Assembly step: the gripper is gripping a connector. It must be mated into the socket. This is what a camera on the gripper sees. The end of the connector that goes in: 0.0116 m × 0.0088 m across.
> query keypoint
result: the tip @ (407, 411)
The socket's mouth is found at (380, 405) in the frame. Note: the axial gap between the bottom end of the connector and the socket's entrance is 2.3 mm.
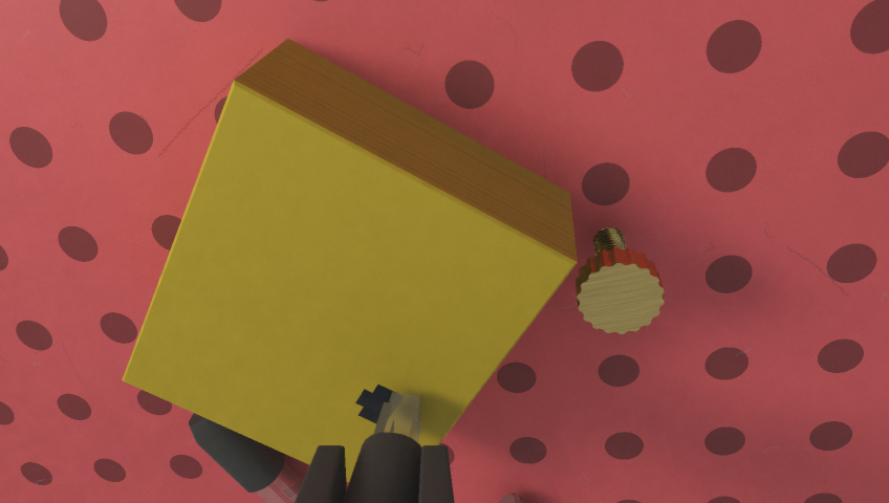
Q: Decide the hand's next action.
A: Swing the connector's back end 2 deg right, pivoting on its tip. Roll it 29 deg clockwise, as seen from its back end. Move the connector 6.5 mm left and 2.5 mm away from the camera. Then slide it straight in.

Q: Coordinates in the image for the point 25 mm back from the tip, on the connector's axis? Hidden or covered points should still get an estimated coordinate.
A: (384, 492)

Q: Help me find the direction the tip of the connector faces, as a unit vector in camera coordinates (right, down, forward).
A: [0.14, -0.48, 0.87]

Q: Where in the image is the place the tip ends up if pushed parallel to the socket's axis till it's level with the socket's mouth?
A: (408, 404)
